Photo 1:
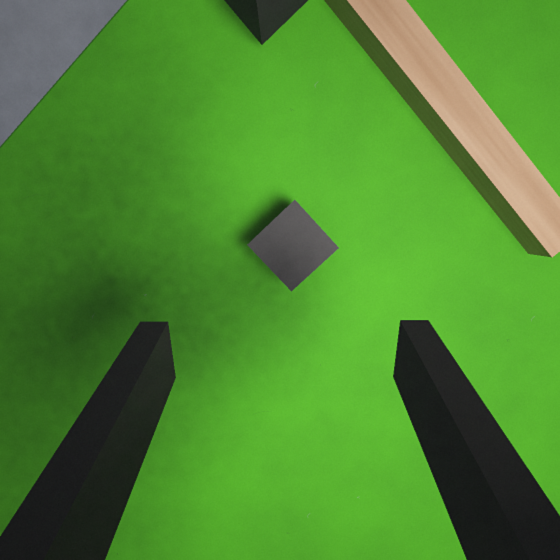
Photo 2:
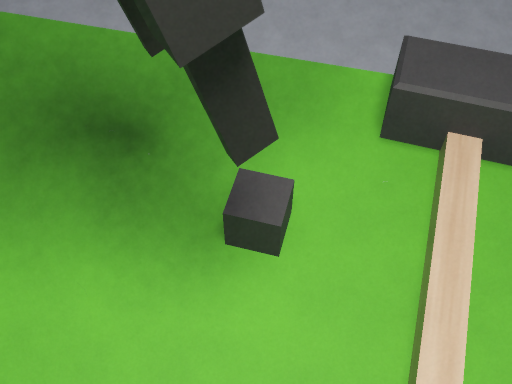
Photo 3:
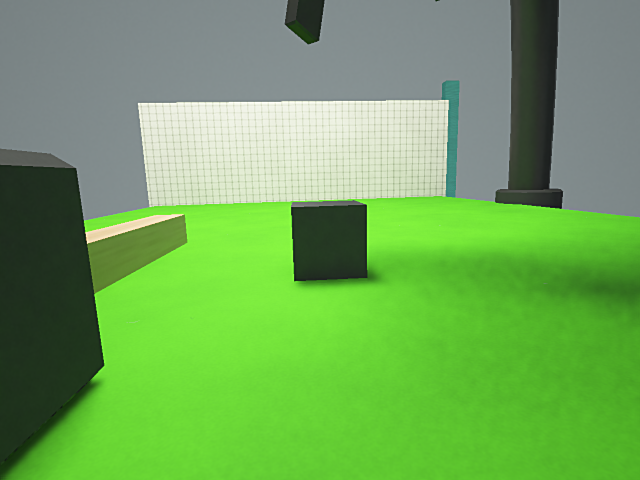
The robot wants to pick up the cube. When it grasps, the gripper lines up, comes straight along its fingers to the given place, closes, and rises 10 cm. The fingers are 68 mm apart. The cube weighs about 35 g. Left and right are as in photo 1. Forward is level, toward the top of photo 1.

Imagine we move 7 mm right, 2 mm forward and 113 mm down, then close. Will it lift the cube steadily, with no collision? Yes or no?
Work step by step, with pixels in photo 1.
Open fingertips: [236, 283] and [353, 283]
Their height above the table: 13 mm
Way in: clear.
The fingers overlap it by 21 mm from their tips.
They meet a corner or a slope.
That's too steep for friction to hold.
Answer: No
